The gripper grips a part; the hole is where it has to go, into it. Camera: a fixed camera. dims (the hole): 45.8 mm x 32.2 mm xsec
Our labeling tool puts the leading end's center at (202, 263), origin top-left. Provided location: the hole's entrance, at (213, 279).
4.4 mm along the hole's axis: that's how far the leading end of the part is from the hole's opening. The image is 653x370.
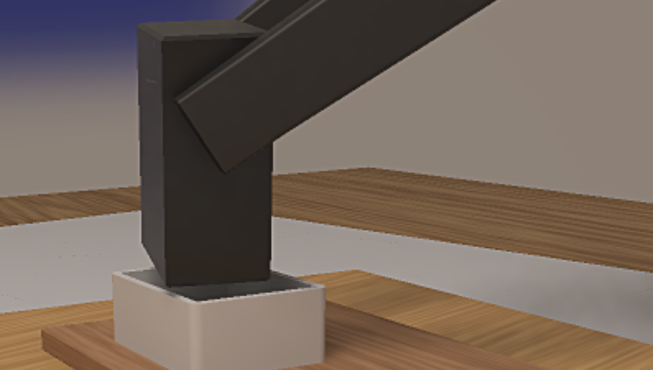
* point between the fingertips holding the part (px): (180, 128)
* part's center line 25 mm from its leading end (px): (202, 164)
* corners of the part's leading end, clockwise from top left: (145, 247), (232, 242), (265, 281), (168, 287)
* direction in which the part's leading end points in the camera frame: [0.03, 0.93, 0.37]
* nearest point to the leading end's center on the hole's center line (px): (213, 262)
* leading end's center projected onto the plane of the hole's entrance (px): (203, 280)
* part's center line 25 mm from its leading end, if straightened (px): (200, 162)

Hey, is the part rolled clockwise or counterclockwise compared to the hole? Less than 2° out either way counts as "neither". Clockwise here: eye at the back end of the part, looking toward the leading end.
clockwise

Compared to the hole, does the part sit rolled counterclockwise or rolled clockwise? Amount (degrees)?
16° clockwise

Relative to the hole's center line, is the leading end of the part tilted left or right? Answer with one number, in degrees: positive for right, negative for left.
-1

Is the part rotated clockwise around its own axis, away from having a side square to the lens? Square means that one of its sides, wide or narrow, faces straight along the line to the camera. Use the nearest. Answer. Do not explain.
no

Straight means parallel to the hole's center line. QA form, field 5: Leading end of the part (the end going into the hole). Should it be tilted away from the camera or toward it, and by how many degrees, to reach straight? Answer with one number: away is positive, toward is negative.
-6°

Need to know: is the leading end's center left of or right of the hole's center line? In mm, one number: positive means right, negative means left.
-3

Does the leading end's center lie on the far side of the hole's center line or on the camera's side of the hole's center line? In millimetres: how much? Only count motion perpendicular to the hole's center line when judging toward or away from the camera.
Can't tell exactly from this view: probably between 9 mm to the camera's side and 1 mm to the far side. A closer look or another angle would help.
